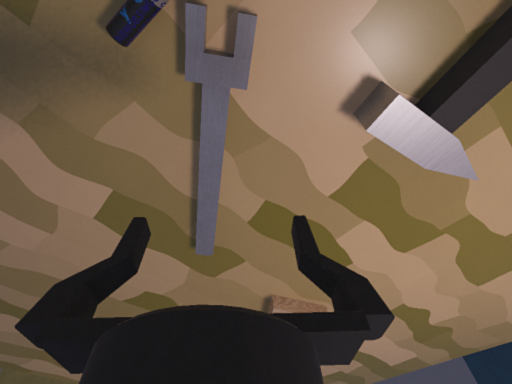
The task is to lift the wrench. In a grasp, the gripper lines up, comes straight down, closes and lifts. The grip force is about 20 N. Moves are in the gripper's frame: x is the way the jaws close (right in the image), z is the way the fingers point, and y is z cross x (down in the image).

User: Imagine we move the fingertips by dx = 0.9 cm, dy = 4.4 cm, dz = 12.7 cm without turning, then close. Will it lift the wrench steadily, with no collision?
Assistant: No.

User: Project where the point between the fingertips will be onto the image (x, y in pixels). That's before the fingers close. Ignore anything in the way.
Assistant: (243, 155)

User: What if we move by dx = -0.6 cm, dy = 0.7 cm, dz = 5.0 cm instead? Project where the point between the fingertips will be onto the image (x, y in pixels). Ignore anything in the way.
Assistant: (217, 171)

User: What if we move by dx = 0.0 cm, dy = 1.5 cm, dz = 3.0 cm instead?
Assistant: (226, 204)

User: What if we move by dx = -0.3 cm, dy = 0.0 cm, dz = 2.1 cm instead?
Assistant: (217, 194)

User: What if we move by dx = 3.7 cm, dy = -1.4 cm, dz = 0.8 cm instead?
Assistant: (309, 187)
